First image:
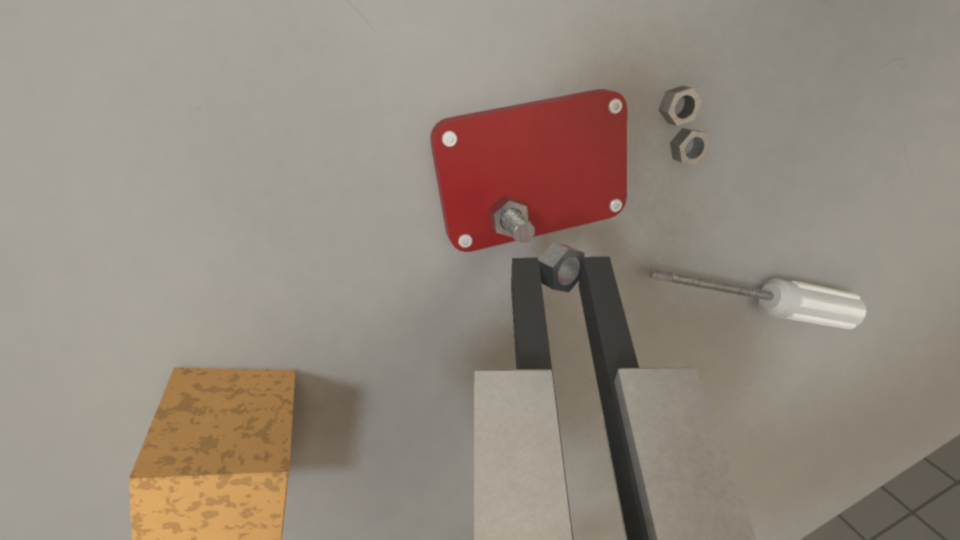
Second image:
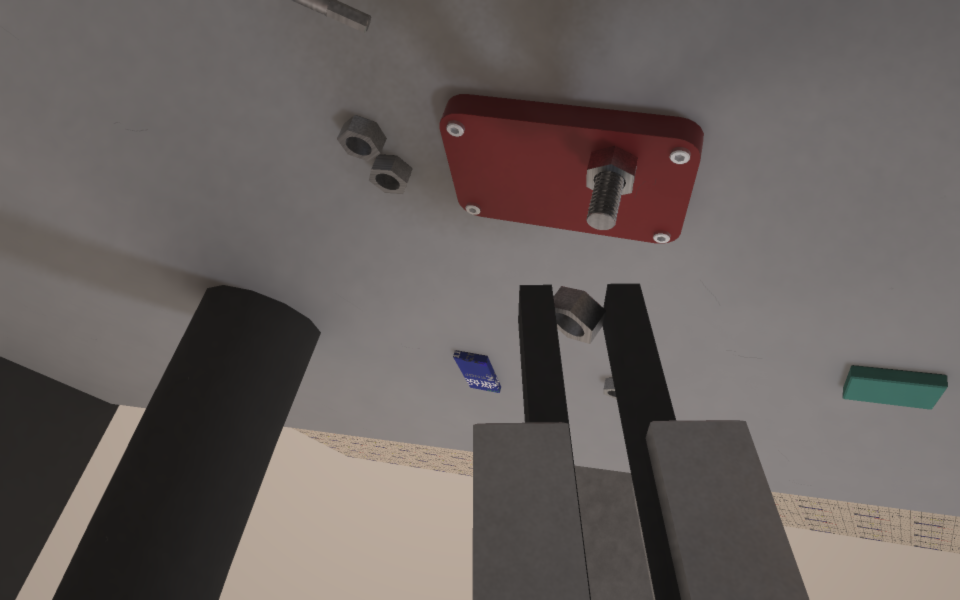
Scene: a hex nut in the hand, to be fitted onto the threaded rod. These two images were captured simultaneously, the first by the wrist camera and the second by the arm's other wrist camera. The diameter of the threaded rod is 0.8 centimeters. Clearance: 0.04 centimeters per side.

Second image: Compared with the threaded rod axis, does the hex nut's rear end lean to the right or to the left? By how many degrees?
20.3° left
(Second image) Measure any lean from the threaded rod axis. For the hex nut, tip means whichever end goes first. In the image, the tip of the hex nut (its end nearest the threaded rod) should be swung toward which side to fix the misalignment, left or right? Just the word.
left
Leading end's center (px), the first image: (552, 263)
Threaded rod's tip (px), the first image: (524, 233)
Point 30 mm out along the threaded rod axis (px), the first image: (559, 269)
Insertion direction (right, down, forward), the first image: [-0.27, -0.42, 0.86]
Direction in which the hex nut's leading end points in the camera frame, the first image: [-0.59, -0.34, 0.73]
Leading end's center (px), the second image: (583, 304)
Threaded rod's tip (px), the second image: (600, 222)
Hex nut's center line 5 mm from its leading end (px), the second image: (572, 319)
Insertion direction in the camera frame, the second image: [0.26, -0.87, 0.43]
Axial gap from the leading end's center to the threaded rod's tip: 25.4 mm
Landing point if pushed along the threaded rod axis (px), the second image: (601, 222)
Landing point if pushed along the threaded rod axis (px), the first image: (524, 233)
